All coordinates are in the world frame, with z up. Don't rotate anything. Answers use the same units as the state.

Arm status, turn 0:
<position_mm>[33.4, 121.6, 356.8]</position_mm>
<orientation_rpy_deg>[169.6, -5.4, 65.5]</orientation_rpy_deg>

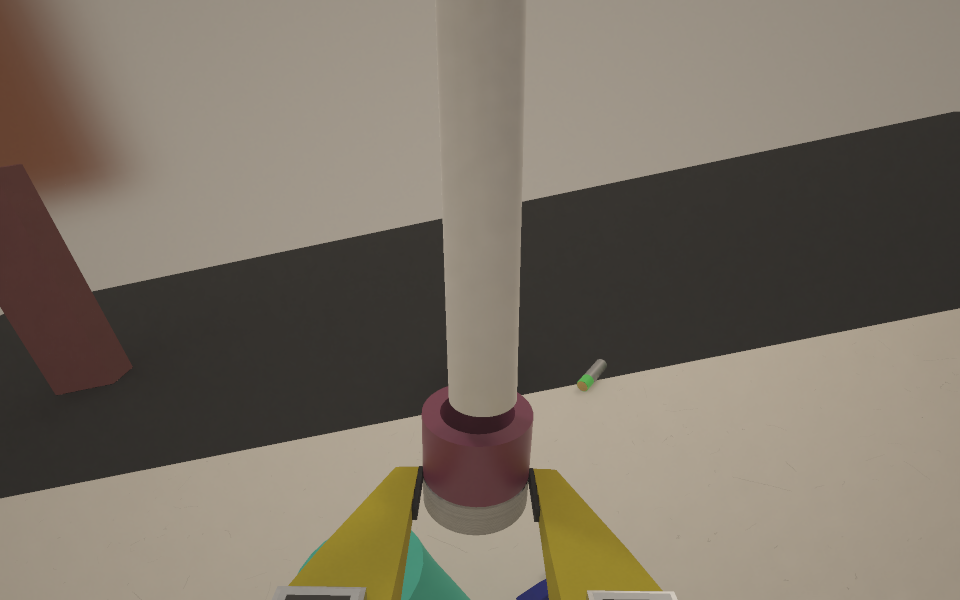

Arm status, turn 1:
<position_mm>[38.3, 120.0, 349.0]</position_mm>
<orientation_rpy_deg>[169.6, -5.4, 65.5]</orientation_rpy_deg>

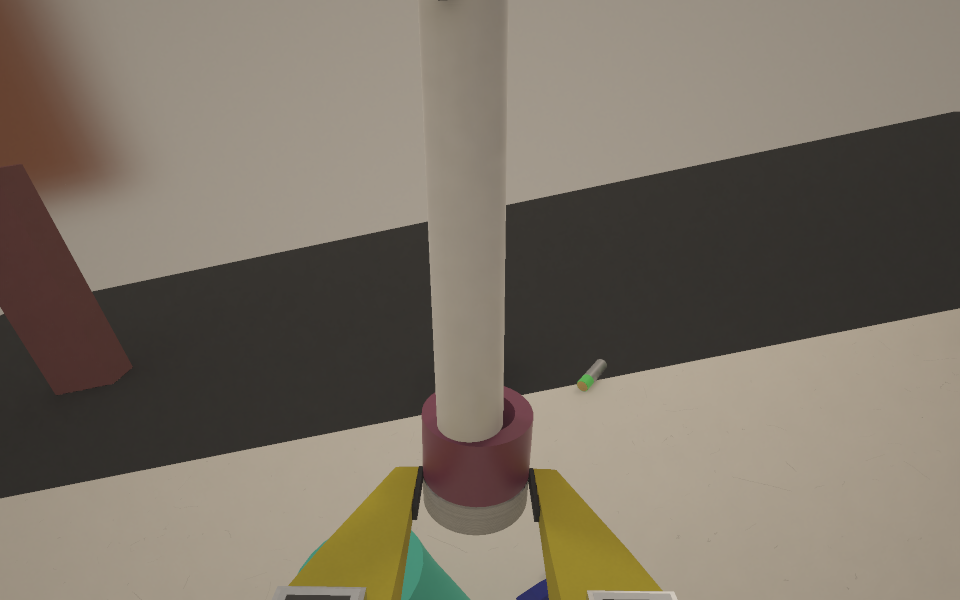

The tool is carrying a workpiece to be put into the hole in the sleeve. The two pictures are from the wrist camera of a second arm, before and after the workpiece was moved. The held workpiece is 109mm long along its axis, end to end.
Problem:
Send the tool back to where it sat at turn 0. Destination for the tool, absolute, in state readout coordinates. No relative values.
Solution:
[33.4, 121.6, 356.8]
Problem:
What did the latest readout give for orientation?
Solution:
[169.6, -5.4, 65.5]
